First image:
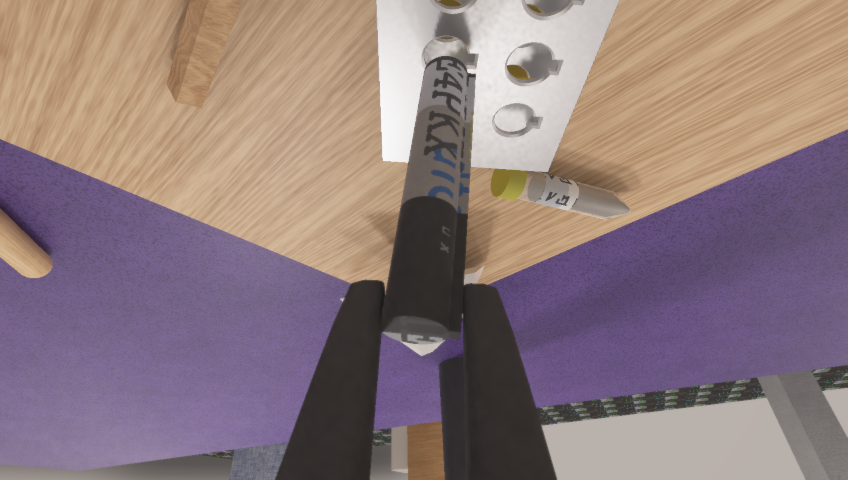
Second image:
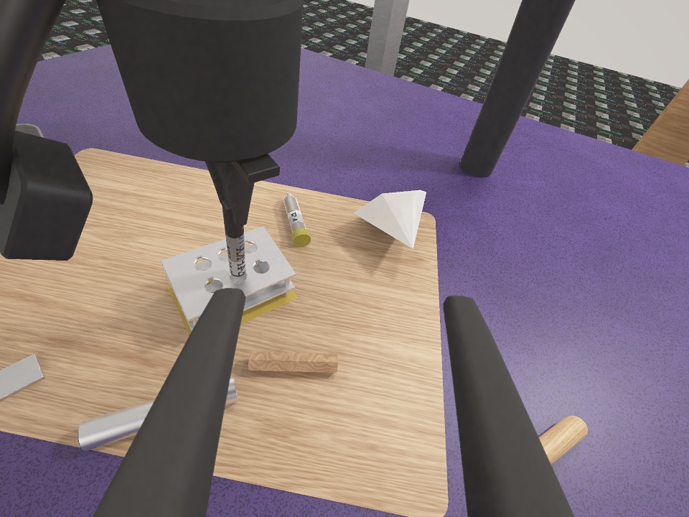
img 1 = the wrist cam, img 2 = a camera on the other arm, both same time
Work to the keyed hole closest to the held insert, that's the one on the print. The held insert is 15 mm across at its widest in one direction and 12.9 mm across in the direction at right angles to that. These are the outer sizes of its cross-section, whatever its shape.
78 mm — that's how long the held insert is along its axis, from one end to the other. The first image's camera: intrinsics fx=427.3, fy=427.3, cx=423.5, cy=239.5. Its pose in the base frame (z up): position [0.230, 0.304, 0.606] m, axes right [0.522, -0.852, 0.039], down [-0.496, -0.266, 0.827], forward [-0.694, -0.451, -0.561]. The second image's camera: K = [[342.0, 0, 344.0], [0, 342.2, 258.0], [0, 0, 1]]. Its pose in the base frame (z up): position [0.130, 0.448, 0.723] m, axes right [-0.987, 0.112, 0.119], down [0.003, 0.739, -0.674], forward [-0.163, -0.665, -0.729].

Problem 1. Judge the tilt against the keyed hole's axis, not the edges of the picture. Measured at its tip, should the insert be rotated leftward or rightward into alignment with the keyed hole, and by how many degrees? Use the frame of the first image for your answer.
Leftward, 3°
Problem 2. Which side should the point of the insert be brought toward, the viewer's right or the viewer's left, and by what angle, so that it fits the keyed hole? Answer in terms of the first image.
The viewer's left, 3°
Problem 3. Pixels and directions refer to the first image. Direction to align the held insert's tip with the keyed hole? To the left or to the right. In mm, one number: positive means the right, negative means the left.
0
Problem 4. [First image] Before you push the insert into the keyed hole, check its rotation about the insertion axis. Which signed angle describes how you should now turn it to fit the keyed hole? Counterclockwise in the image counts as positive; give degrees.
-2°
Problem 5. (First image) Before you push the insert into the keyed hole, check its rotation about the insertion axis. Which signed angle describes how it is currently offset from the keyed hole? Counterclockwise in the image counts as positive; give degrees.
+2°
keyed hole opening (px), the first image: (446, 59)
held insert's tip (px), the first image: (445, 76)
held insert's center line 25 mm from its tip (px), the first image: (438, 135)
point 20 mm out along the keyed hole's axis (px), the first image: (444, 102)
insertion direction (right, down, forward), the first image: [0.05, -0.82, 0.56]
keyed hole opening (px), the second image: (238, 276)
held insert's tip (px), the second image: (237, 270)
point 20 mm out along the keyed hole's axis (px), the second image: (236, 261)
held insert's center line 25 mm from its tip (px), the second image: (236, 252)
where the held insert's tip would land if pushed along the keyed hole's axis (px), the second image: (238, 275)
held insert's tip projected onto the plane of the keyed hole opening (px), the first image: (446, 59)
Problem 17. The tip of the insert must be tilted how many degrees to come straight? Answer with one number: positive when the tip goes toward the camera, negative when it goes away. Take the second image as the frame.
+3°
